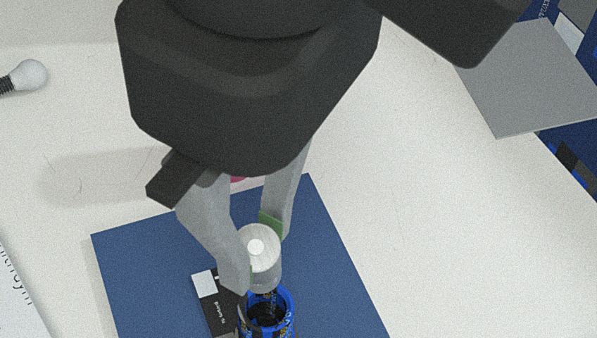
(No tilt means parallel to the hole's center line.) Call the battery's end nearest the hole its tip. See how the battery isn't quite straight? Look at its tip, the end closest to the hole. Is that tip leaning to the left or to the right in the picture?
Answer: Right
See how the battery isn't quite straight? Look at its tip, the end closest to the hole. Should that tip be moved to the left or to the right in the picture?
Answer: Left
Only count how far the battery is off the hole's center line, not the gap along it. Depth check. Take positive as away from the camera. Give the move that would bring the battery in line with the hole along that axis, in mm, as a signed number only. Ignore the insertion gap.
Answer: +6.2
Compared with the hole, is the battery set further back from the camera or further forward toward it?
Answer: Further forward
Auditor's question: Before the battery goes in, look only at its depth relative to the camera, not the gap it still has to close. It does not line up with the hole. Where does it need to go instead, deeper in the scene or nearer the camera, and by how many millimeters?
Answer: Deeper in the scene, 6.2 mm
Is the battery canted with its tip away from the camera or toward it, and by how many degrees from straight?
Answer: Tip away from the camera, 21°
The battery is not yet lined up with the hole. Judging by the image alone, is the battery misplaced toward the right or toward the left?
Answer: Toward the left
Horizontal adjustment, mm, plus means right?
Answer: 3.6 mm
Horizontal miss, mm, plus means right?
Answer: -3.6 mm
